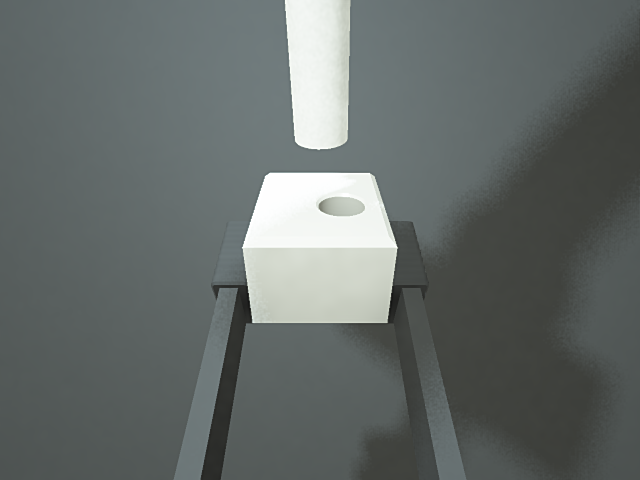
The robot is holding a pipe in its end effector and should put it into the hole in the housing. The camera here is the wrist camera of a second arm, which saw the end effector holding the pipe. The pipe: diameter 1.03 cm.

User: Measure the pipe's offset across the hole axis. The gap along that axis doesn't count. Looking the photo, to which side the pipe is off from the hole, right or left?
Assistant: Left
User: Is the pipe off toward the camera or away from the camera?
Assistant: toward the camera
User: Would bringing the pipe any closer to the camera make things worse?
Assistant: Yes
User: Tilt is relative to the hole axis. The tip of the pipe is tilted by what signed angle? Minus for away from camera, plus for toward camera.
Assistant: -5.6°
